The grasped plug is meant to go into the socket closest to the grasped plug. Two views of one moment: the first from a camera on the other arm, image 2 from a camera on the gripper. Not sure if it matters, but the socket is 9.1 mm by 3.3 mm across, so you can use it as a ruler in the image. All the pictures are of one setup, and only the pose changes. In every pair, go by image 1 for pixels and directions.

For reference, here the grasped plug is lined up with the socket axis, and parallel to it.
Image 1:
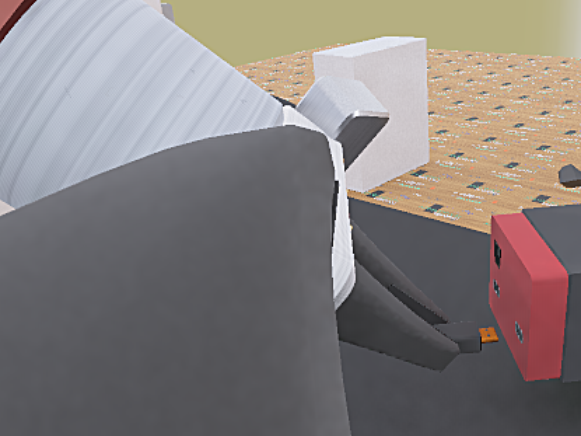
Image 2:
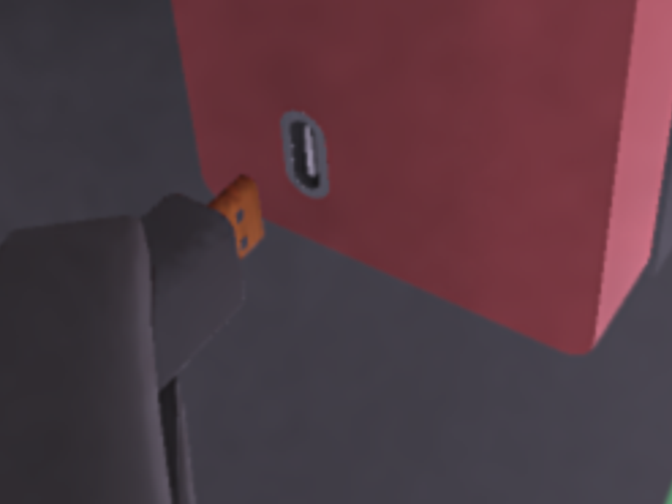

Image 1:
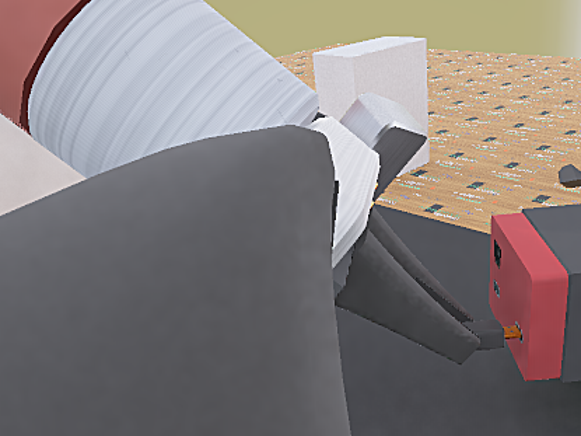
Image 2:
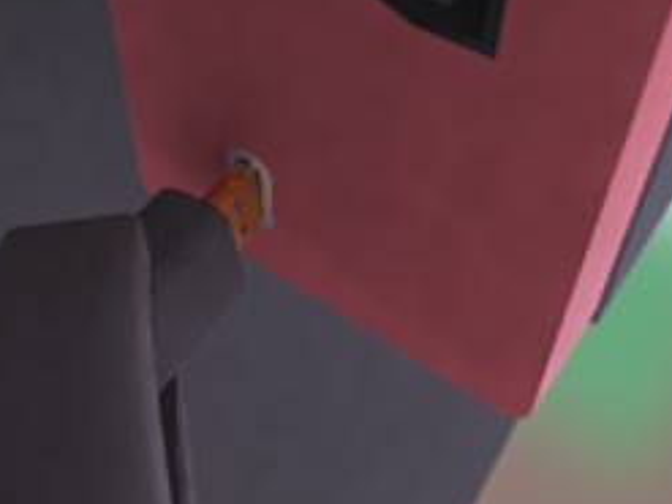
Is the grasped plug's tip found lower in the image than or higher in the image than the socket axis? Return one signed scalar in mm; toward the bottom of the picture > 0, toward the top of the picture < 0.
0

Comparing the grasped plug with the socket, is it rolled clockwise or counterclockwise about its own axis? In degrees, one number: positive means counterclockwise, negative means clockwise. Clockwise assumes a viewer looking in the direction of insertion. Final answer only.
9.7

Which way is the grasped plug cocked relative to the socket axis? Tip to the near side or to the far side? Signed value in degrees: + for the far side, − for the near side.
0.0

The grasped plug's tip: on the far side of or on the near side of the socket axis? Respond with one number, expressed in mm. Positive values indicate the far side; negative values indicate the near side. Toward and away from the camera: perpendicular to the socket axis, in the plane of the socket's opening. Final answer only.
0

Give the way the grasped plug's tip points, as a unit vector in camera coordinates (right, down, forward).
[0.99, -0.09, 0.04]

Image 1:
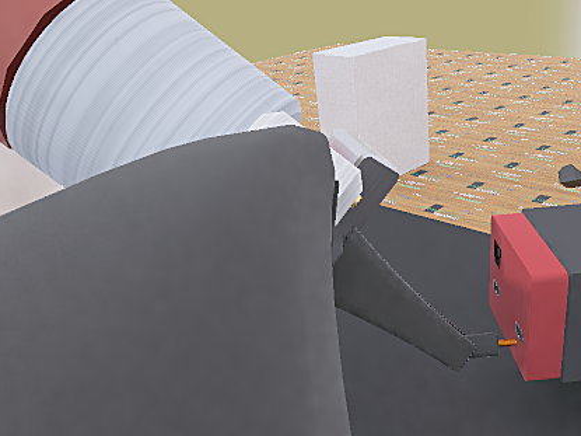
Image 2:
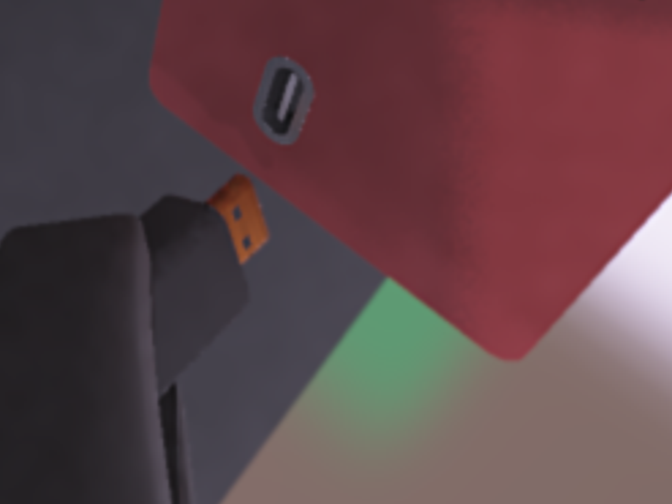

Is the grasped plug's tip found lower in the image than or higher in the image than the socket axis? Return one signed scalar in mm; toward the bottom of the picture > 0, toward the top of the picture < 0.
3

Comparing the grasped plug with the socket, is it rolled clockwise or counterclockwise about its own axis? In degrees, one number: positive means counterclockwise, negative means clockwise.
32.9

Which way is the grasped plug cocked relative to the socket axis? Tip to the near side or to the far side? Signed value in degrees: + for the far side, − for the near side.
0.0

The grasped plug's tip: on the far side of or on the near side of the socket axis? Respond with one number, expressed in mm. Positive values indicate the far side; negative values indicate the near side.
-10

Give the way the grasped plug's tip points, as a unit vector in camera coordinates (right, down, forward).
[0.99, -0.09, 0.04]

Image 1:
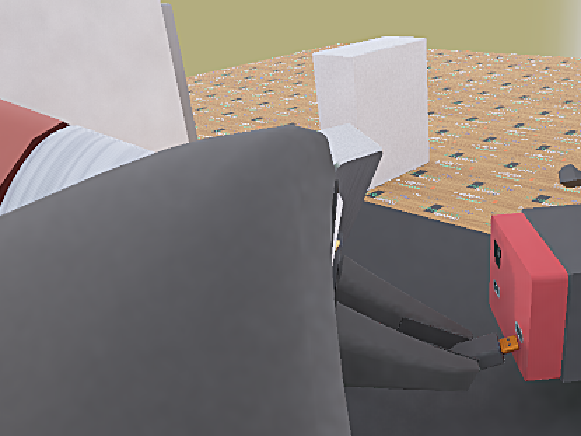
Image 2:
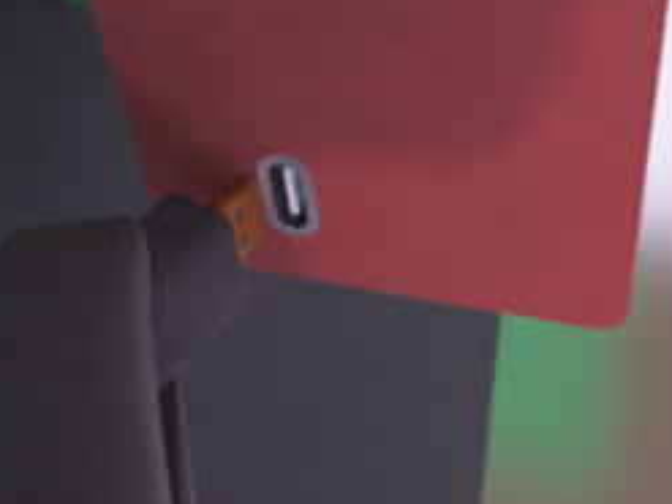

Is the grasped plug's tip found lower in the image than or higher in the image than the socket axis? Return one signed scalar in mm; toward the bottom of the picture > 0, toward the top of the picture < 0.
4

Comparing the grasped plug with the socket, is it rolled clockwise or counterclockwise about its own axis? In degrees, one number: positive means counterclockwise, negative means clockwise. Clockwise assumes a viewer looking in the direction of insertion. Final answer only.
0.0

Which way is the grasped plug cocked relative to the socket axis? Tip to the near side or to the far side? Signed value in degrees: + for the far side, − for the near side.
-15.3

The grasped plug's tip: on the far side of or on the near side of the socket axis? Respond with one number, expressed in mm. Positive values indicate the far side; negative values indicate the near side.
1

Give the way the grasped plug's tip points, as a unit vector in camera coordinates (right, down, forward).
[0.93, -0.32, -0.19]

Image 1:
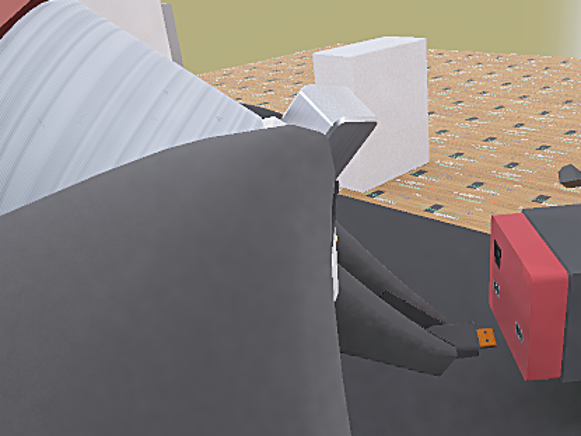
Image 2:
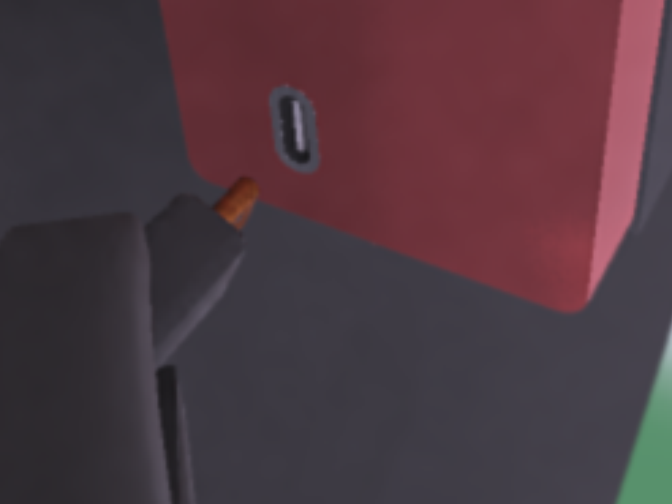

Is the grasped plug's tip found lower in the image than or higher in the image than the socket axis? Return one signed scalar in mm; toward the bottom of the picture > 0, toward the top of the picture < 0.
1

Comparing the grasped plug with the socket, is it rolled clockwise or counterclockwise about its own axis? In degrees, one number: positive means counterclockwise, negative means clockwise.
-25.7

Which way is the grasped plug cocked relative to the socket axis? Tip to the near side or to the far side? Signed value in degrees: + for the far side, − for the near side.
0.0

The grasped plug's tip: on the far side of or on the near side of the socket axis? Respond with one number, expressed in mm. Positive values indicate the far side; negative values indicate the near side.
-2

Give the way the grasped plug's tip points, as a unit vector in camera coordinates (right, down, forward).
[0.99, -0.09, 0.04]
